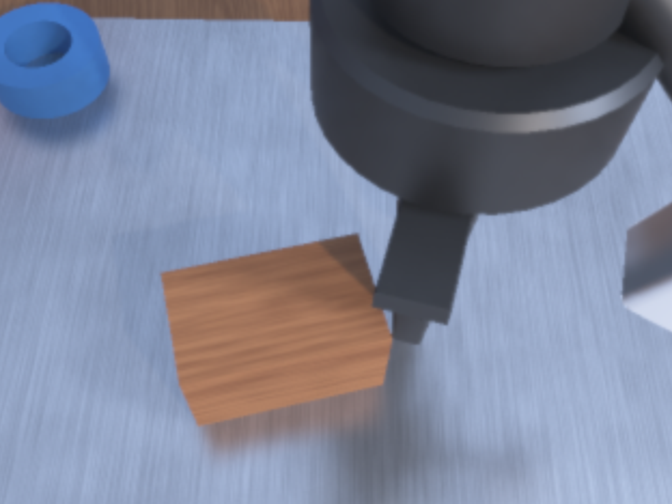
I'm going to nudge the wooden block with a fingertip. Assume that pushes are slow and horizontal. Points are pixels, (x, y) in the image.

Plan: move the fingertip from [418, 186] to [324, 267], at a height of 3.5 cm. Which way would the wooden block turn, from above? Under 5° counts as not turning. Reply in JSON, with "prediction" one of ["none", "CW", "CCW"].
{"prediction": "none"}
